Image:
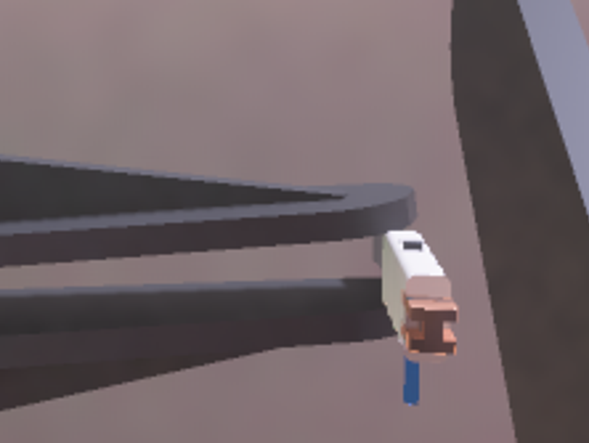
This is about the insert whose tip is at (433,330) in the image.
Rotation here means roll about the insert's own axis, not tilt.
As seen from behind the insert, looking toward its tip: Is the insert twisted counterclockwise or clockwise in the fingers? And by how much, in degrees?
Counterclockwise, 9 degrees

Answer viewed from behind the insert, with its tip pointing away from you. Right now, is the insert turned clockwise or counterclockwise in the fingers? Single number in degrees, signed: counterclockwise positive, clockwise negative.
9
